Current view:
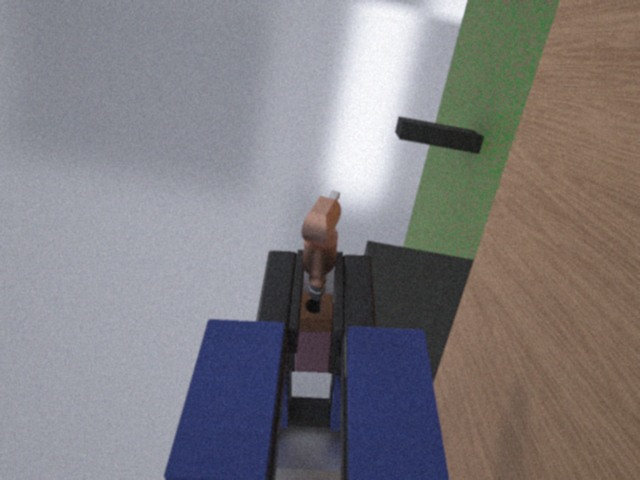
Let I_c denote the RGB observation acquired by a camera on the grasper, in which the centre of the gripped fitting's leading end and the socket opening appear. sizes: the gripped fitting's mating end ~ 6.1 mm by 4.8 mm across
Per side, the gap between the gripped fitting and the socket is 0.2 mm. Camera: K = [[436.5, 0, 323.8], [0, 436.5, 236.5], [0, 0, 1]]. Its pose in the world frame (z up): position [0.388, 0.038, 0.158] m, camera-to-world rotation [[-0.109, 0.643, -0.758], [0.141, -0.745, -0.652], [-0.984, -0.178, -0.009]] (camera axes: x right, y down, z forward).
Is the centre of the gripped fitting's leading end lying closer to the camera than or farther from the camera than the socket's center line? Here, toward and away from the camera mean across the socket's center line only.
Closer

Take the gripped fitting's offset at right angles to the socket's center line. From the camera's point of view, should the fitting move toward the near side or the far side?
Toward the far side.

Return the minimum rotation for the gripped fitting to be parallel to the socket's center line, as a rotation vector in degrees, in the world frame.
[0, 0, 0]

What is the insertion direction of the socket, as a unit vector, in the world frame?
[0.00, -1.00, -0.10]

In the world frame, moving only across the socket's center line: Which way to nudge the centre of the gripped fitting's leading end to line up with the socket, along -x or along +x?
-x

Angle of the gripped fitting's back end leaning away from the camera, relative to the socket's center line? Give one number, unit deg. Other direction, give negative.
0.0

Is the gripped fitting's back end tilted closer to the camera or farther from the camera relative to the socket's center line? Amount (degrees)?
0.0°

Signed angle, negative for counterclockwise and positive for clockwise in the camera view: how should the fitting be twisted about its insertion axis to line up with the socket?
-18.4°

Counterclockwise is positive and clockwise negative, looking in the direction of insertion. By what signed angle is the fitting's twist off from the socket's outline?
-18.4°

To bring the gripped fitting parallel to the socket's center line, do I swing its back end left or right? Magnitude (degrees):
0.0°

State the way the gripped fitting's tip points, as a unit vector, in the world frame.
[0.00, -1.00, -0.10]
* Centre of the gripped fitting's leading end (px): (318,293)
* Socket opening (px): (314,305)
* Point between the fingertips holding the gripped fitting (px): (319,262)
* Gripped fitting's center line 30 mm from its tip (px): (321,224)
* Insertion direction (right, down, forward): [-0.05, 0.76, 0.65]
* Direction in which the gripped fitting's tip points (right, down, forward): [-0.05, 0.76, 0.65]
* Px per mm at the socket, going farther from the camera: 2.1
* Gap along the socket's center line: 11.5 mm
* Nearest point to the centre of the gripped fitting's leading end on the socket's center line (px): (315,284)
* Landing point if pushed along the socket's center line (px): (316,315)
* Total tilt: 0.0°
